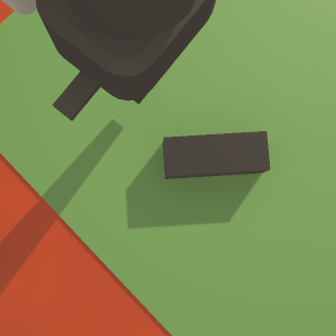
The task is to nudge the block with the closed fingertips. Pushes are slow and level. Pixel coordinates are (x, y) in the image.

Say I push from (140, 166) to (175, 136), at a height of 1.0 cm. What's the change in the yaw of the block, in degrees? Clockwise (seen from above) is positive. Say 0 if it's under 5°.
21
